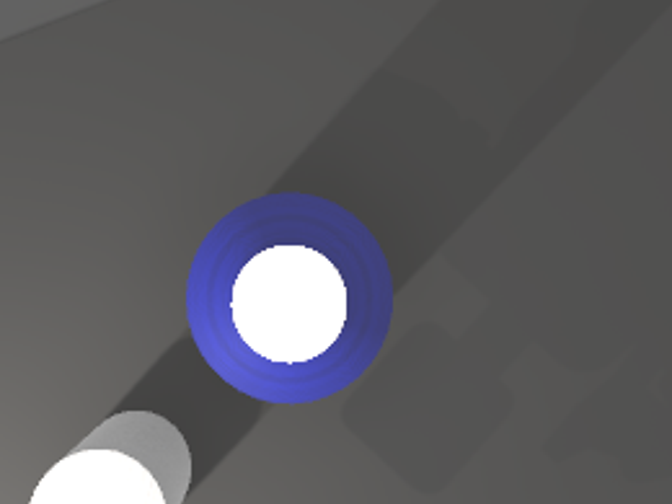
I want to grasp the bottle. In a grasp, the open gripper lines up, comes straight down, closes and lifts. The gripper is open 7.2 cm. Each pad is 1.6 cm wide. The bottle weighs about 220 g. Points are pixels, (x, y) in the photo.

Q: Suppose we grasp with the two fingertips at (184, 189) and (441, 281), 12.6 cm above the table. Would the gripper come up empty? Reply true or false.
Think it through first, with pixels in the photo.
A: Way in: clear.
The fingers overlap it by 2.3 cm from their tips.
They meet a corner or a slope.
That's too steep for friction to hold.
Answer: true
